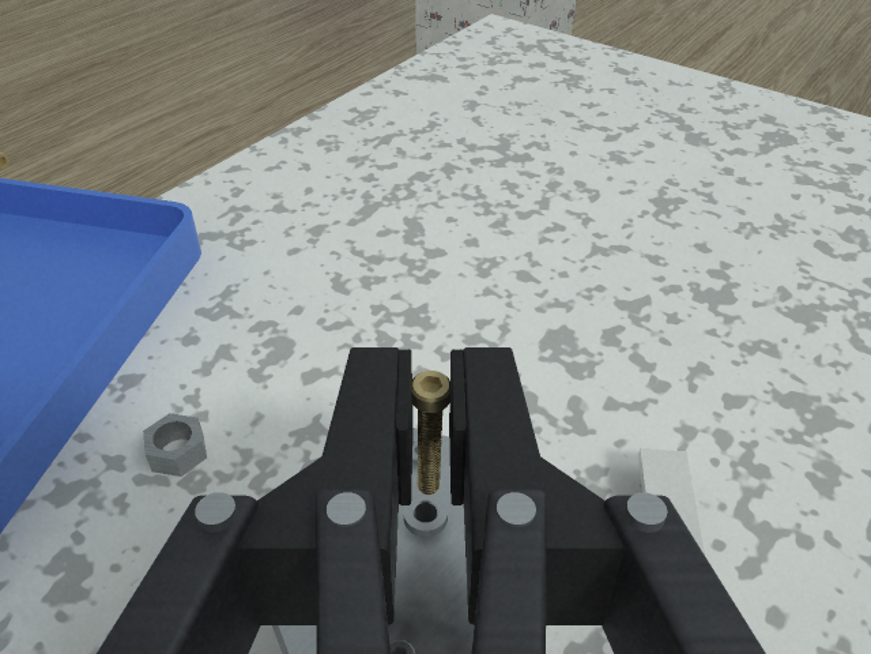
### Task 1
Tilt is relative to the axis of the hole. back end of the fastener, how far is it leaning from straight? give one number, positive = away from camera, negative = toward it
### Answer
-4°
